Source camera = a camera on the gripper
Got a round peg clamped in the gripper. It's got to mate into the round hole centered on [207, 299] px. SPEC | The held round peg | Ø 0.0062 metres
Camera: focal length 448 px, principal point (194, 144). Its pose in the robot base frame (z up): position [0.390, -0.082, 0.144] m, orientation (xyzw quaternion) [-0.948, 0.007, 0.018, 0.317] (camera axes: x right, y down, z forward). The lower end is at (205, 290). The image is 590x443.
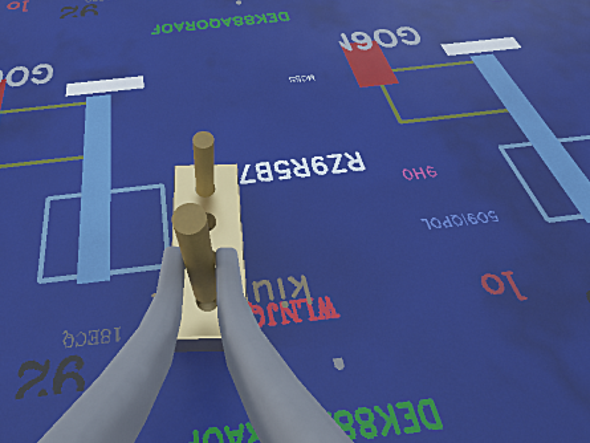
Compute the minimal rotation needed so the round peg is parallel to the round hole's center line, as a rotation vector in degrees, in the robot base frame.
[0, 3, 0]
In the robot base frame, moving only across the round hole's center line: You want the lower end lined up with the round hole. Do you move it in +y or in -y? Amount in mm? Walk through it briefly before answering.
Move right ≈ 0.2 mm, along [1.00, 0.04, 0.00]
Move away from the camera ≈ 4.5 mm, along [-0.04, 1.00, 0.00]
y: 0.2 × 0.04 + 4.5 × 1.0 = 4.5 mm
Answer: 4.5 mm +y
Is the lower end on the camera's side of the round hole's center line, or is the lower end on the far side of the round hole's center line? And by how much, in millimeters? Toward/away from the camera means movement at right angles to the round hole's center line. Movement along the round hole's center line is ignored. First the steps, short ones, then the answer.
Lower end at (205, 290), round hole at (207, 299)
Gap along the axis ≈ 21.2 mm
Pushed straight in, it lands at (207, 316)
Its miss has a component of 16.4 px towards the camera
Scale that way ≈ 3.63 px/mm
Offset = 16.4 / 3.63 = 4.5 mm
Answer: 4.5 mm to the camera's side
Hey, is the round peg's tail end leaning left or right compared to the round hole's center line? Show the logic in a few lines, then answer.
Lower end at (205, 290)
30 mm back along its center line: (193, 236)
If it were straight, that would be at (202, 235)
The difference has a component of 9.5 px left
At about 5.35 px/mm, that's 9.5 / 5.35 = 1.8 mm
Its tail end leans asin(1.8 / 30) = 3° that way, so its lower end points right
Answer: Left
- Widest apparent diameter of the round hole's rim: 24 px
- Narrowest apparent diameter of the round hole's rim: 23 px
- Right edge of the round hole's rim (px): (219, 299)
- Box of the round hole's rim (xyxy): [195, 288, 219, 311]
